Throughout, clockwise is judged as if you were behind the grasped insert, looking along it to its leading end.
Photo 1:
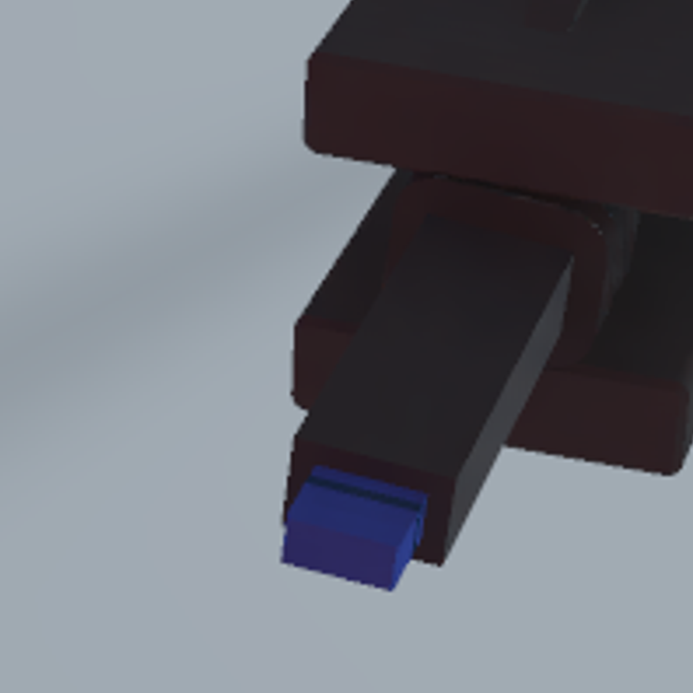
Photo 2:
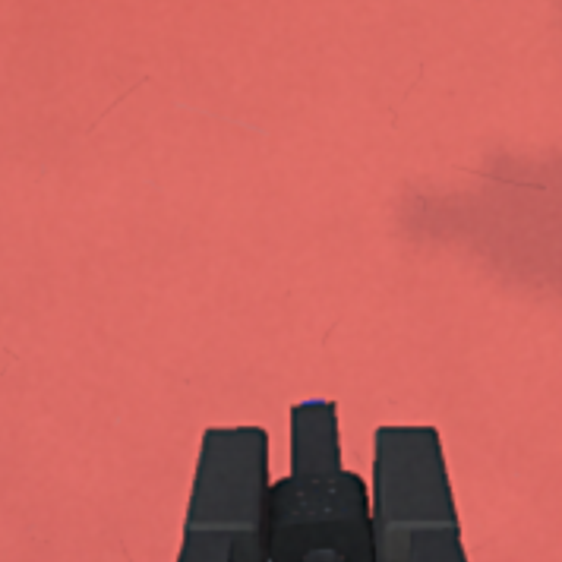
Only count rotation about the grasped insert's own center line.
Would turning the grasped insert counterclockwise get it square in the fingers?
No
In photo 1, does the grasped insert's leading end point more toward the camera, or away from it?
Toward
